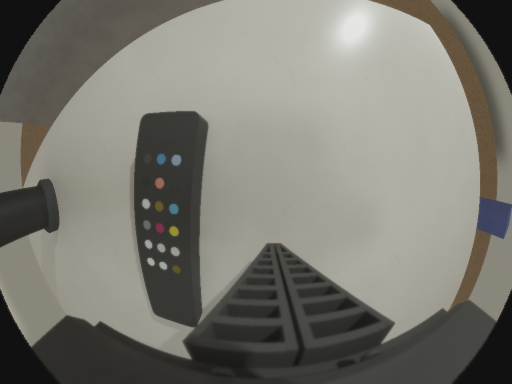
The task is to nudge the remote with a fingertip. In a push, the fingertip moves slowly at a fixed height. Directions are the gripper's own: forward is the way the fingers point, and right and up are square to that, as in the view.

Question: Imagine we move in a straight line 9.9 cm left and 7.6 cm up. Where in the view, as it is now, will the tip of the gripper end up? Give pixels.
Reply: (142, 142)

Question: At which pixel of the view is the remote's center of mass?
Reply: (167, 238)

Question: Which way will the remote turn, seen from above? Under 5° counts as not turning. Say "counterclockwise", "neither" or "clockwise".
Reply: counterclockwise

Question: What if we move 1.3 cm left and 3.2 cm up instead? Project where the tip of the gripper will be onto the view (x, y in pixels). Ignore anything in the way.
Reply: (255, 202)

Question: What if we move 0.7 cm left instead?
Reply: (263, 247)

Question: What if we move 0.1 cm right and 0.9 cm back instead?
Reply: (275, 253)
